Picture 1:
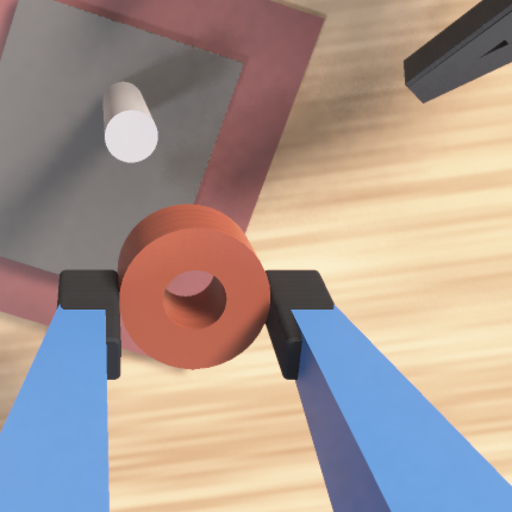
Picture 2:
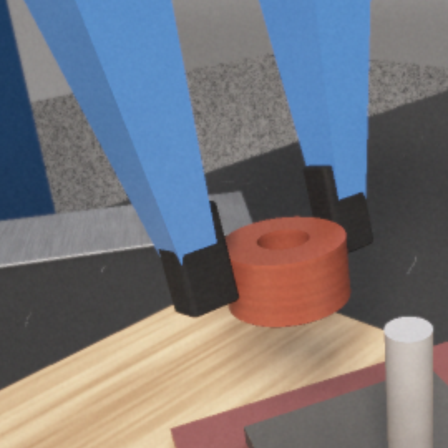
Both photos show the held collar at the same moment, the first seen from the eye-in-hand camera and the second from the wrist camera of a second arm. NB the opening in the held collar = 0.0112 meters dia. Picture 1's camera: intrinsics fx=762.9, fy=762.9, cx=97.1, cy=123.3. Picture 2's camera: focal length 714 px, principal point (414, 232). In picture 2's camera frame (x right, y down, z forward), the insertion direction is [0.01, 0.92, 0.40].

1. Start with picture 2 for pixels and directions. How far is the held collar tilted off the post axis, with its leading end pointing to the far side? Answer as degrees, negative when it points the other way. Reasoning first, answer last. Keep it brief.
If it were straight, the held collar would be seen about 62° from end-on
It's seen about 64° from end-on
Its back end leans 64 - 62 = 2° to the far side, so its leading end points to the near side
Answer: -2

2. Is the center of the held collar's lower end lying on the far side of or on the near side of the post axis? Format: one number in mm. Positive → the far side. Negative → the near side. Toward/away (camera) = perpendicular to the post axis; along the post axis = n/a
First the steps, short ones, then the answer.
Leading end at (290, 297), post at (408, 329)
Gap along the axis ≈ 2.2 mm
Pushed straight on, it lands at (291, 306)
Its miss has a component of 30.2 px to the far side
Scale that way ≈ 2.35 px/mm
Offset = 30.2 / 2.35 = 12.9 mm
Answer: 12.9

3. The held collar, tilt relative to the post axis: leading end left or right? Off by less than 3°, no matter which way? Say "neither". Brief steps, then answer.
Leading end at (290, 297)
10 mm back along its center line: (285, 256)
If it were straight, that would be at (286, 256)
The difference has a component of 1.1 px left
At about 4.71 px/mm, that's 1.1 / 4.71 = 0.2 mm
Its back end leans asin(0.2 / 10) = 1° that way, so its leading end points right
Answer: neither

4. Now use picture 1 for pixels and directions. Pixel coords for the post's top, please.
(131, 136)

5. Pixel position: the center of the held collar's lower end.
(185, 269)

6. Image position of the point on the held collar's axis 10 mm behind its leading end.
(192, 290)

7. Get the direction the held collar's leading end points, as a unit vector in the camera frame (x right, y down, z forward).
[0.00, -0.20, 0.98]

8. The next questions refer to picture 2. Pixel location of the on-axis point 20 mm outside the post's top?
(406, 241)

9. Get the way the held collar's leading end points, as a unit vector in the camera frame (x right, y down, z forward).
[0.04, 0.93, 0.38]

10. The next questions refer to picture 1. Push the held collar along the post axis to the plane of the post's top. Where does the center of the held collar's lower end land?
(184, 265)

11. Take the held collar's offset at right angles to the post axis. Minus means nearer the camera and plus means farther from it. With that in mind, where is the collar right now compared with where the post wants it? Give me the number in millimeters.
+27.8 mm

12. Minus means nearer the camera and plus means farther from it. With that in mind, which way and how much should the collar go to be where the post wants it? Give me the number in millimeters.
-27.8 mm
